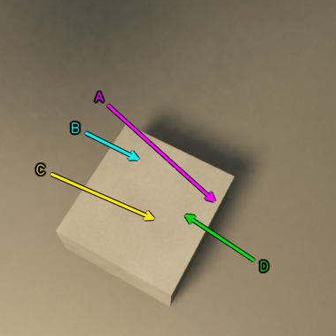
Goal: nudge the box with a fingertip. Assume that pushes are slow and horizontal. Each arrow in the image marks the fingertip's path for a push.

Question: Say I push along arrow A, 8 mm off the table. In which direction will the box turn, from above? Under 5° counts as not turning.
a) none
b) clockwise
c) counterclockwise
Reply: b
